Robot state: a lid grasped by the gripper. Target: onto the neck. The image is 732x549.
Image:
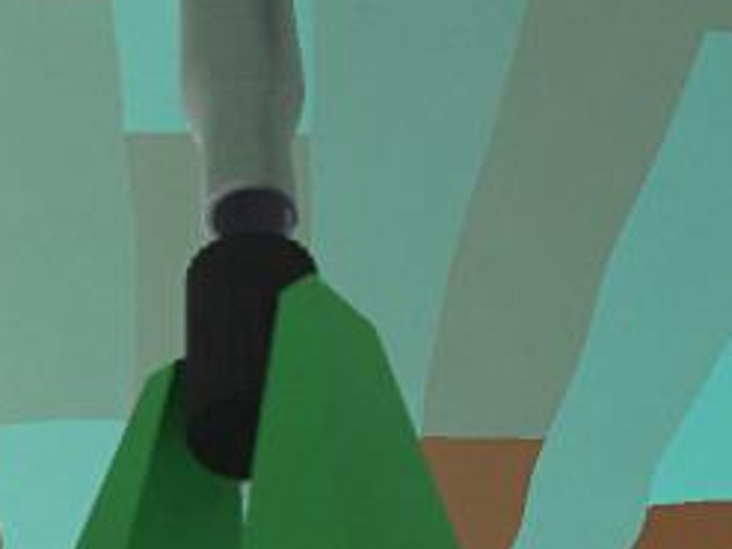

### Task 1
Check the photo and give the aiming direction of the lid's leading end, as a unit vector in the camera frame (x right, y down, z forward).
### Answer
[-0.06, -0.69, 0.72]

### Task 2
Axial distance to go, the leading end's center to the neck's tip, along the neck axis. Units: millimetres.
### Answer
10.6 mm

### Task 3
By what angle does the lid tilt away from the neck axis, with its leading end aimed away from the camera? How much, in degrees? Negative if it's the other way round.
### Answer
0

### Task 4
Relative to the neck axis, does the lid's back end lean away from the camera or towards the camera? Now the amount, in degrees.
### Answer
0°

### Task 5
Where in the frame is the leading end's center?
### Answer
(252, 279)

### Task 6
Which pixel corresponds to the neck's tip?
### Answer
(251, 218)

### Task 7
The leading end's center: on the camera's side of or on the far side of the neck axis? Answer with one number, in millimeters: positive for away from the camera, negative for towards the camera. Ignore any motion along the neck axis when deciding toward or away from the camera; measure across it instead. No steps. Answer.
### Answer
3.3

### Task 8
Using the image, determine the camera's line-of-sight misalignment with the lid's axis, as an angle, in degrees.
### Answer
44°

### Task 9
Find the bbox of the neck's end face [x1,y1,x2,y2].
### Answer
[202, 180, 298, 254]

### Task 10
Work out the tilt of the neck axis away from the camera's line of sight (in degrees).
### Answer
41°

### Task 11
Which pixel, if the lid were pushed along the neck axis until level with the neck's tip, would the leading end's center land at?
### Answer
(249, 234)

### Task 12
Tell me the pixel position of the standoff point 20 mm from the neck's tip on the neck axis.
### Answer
(257, 307)

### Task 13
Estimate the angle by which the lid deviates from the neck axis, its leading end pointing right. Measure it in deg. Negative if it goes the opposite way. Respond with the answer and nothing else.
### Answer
0

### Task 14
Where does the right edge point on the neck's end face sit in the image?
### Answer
(299, 215)

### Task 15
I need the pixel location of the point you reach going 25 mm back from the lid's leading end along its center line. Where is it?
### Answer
(260, 404)
